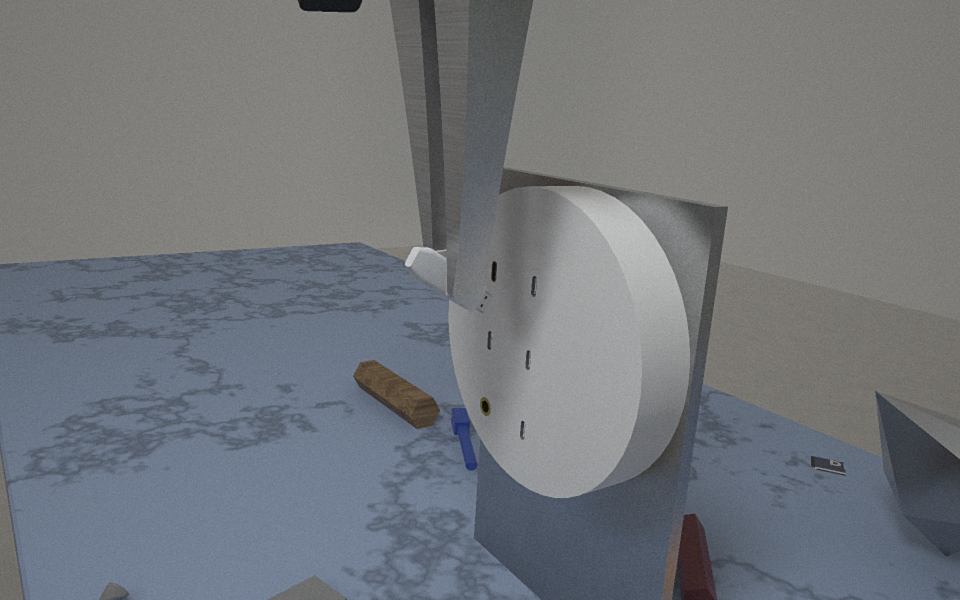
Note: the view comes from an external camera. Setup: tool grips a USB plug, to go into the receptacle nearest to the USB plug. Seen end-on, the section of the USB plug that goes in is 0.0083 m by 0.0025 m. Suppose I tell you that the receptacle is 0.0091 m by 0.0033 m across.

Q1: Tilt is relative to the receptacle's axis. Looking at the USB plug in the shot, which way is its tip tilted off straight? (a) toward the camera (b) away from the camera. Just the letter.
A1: b

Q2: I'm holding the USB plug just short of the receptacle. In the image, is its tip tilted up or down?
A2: Down

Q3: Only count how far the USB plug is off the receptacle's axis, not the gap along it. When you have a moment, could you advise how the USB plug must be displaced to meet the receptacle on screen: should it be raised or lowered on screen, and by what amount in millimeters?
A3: Raised, 4.9 mm

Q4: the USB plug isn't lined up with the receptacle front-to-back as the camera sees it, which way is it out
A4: back, away from the camera
